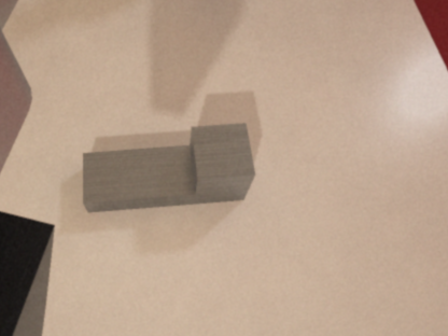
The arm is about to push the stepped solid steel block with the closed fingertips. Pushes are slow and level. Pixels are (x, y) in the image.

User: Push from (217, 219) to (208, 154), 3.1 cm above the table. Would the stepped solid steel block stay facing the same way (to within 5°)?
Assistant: No.
